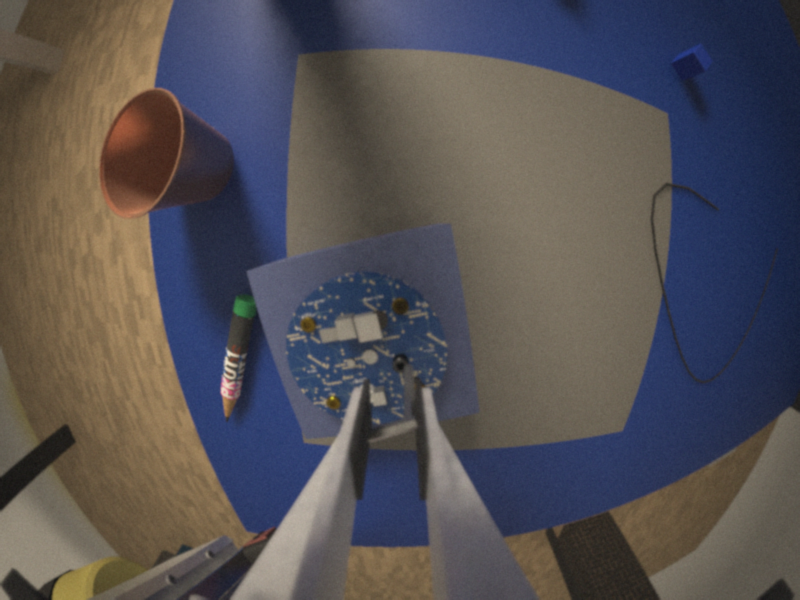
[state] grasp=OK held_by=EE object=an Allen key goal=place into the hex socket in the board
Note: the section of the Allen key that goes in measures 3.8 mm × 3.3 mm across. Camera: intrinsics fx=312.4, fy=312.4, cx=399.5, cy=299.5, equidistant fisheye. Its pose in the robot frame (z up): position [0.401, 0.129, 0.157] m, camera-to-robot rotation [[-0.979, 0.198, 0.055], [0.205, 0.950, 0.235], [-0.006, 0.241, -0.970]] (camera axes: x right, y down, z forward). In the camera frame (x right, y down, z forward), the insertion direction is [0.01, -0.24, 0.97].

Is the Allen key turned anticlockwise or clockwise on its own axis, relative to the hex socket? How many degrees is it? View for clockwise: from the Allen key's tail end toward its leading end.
Unclear from this view: probably between 9 degrees clockwise and 20 degrees anticlockwise. I'd look again from closer, or from another side.

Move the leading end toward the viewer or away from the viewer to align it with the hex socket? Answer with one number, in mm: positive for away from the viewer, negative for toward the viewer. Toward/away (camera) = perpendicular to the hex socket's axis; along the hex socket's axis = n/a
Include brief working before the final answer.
Leading end at [408, 368], hex socket at [400, 366]
Gap along the axis ≈ 9.2 mm
Pushed straight in, it lands at [407, 358]
Its miss has a component of 8.2 px toward the viewer
Scale that way ≈ 2.19 px/mm
Offset = 8.2 / 2.19 = 3.7 mm
Answer: +3.7

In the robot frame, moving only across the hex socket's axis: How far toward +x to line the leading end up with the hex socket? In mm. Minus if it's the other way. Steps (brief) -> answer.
Move to the right ≈ -3.0 mm, along [-0.98, 0.19, 0.00]
Move away from the viewer ≈ 3.7 mm, along [0.19, 0.98, 0.00]
x: -3.0 × -0.98 + 3.7 × 0.19 = 3.6 mm
Answer: +3.6

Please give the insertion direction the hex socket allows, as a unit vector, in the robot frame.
[0.00, 0.00, -1.00]

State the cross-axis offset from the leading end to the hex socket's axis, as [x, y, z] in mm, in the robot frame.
[3.7, 3.1, 0.0]

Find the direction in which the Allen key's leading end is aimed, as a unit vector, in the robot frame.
[0.00, 0.02, -1.00]
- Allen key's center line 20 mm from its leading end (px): [409, 394]
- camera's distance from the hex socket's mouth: 12.9 cm
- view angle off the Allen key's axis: 25 degrees
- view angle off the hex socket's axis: 26 degrees
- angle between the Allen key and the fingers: 2 degrees
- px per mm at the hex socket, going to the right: 2.4
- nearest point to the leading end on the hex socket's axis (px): [400, 376]
